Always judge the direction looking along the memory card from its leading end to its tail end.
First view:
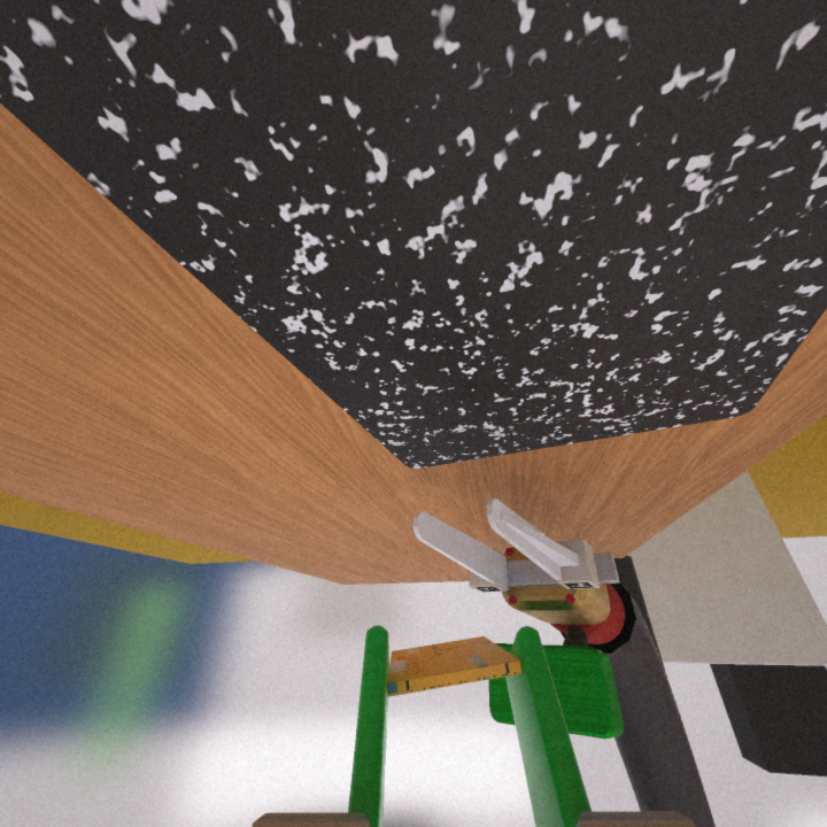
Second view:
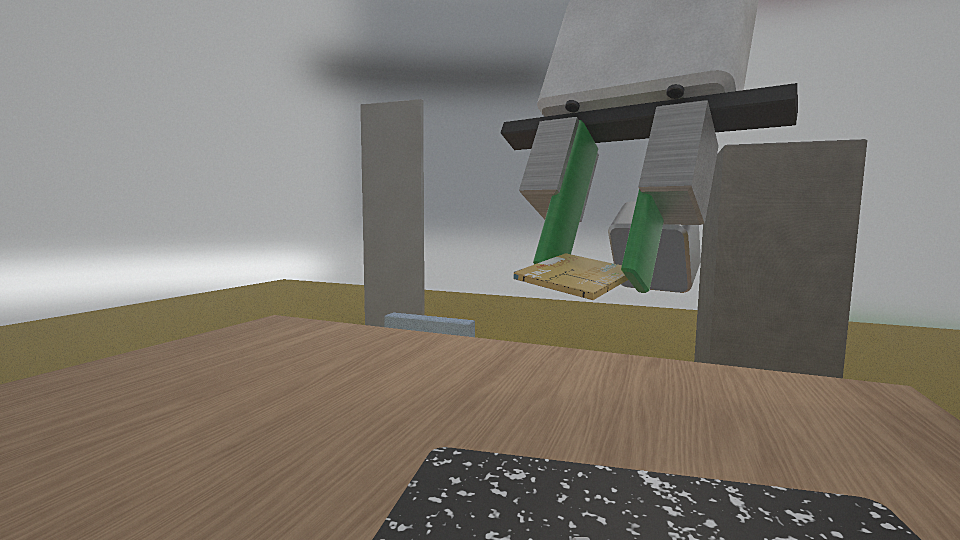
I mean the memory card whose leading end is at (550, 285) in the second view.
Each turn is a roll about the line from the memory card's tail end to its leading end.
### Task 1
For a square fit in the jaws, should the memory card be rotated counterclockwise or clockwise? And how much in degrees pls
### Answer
8 degrees counterclockwise
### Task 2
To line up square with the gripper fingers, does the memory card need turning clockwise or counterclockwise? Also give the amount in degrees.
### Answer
8 degrees counterclockwise
